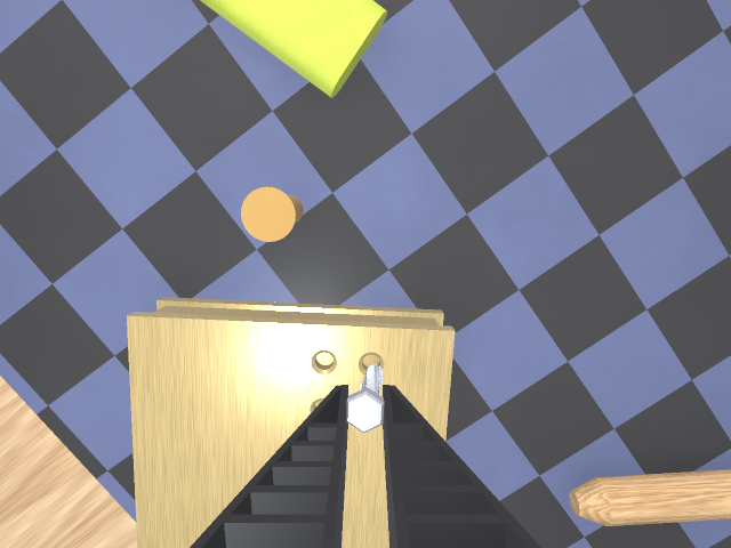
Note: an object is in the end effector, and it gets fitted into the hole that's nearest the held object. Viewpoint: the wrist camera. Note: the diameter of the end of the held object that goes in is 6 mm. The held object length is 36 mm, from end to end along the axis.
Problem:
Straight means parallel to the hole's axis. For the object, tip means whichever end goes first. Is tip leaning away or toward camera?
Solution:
away
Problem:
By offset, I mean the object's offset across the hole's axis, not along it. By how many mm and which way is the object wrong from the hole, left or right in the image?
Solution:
1.1 mm right
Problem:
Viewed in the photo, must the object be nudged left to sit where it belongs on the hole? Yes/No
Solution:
Yes
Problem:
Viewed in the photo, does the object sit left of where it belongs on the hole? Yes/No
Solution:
No
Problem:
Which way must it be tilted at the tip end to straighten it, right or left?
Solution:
left
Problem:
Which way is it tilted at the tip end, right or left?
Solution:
right
